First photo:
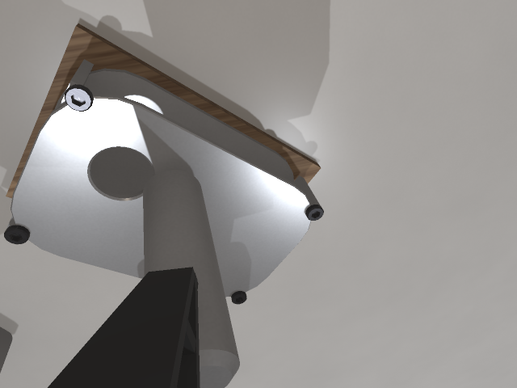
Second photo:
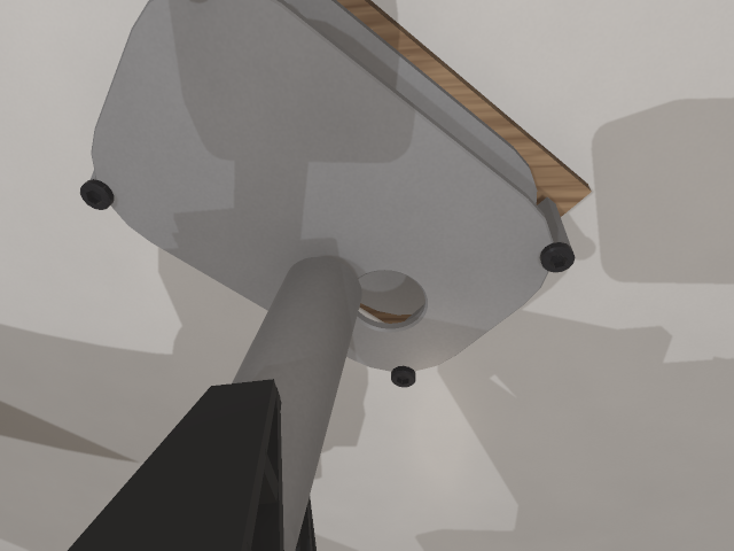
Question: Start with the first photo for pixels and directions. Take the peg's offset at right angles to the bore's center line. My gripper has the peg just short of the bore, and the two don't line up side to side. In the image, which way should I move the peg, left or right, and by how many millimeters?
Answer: Left, 15.4 mm
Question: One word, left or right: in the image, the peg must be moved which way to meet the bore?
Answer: left
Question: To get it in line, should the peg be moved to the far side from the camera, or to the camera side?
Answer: To the camera side, 2.7 mm.
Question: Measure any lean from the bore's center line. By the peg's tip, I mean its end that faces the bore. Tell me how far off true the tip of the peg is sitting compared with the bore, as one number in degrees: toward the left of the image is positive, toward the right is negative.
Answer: 3°
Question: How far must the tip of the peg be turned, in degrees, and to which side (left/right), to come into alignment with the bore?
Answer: 3 degrees, right
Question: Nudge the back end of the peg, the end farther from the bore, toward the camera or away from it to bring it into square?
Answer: Toward the camera
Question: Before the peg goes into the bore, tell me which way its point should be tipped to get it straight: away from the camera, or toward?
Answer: Away
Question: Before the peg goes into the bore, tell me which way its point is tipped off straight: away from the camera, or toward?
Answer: Toward
